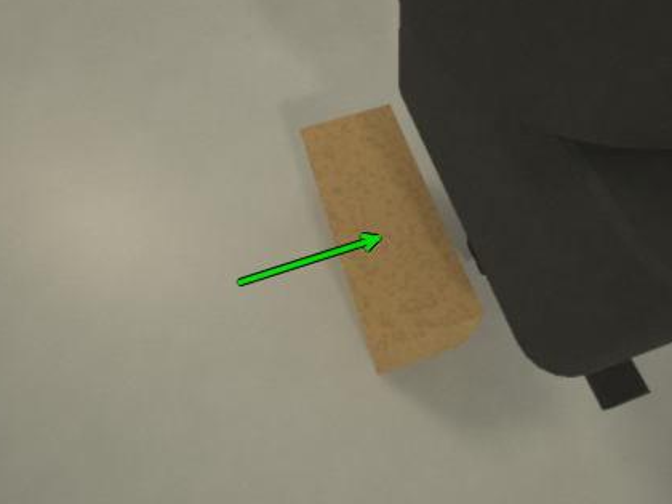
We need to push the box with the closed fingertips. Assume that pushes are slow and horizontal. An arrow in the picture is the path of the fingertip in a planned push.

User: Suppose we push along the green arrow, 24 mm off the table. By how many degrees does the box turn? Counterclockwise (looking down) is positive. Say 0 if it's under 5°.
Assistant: 0
